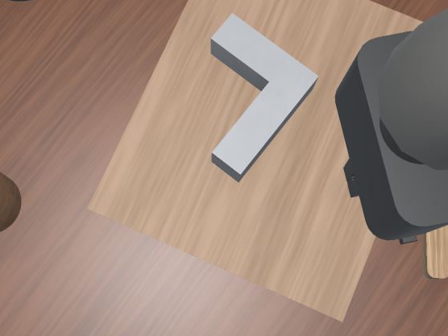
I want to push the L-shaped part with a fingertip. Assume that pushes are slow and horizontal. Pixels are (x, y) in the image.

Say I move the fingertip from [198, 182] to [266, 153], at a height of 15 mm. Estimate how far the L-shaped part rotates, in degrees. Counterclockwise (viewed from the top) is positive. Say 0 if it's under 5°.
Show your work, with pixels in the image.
In the image, it goes mostly right.
The center of mass is at [258, 95].
The push's line passes below the center of mass.
Pushing right, below the center of mass, turns it counterclockwise.
Answer: 24
